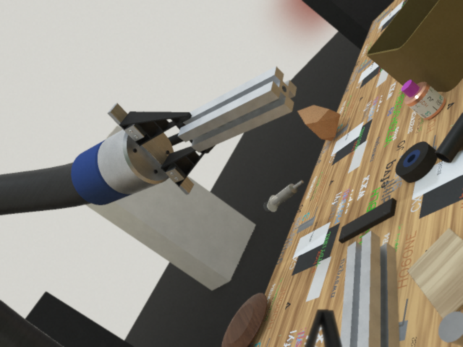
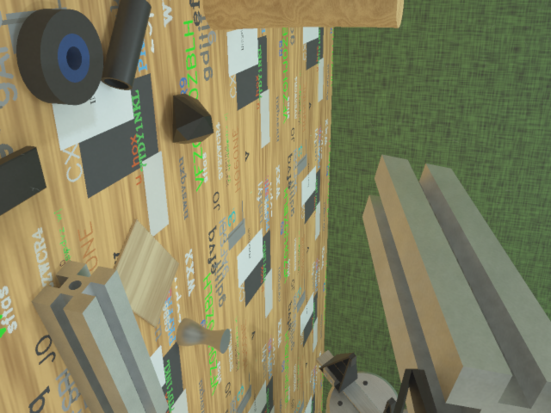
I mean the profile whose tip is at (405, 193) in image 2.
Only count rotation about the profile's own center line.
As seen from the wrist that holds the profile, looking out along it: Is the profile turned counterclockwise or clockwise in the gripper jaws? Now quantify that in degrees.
11° clockwise
